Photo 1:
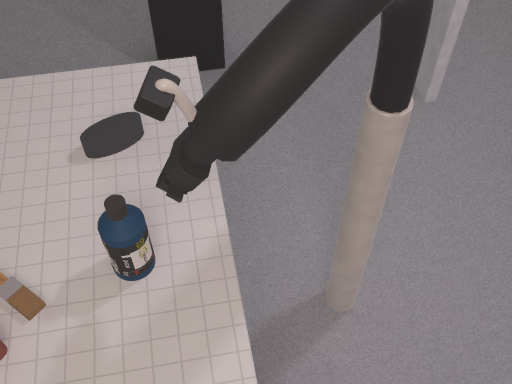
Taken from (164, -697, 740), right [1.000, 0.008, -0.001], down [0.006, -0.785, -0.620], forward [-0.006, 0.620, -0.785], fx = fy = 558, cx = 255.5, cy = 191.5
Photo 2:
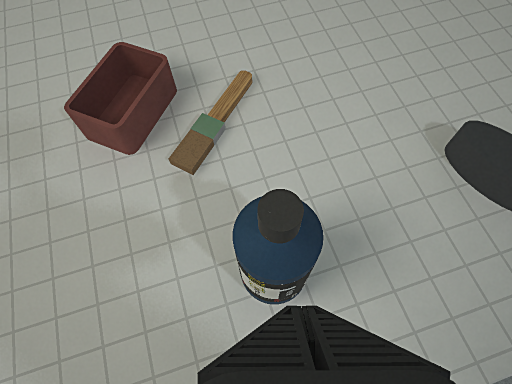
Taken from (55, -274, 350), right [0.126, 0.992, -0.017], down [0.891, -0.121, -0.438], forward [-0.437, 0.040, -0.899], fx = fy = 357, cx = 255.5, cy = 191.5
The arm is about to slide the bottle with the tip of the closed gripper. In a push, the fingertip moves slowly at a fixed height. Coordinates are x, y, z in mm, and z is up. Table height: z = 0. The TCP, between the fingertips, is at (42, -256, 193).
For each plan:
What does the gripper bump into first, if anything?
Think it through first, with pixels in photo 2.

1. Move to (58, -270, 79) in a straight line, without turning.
Path of the gripper's tip: (301, 323) to (268, 369)
Height above the table: 193 mm to 79 mm
Nothing is in the way.
Answer: Nothing
